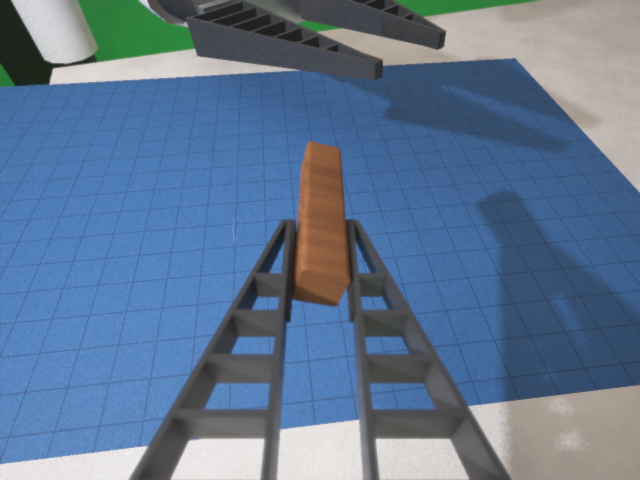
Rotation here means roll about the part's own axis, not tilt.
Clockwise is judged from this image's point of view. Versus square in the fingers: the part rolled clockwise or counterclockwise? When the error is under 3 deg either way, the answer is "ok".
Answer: clockwise
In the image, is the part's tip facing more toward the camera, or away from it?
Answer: away
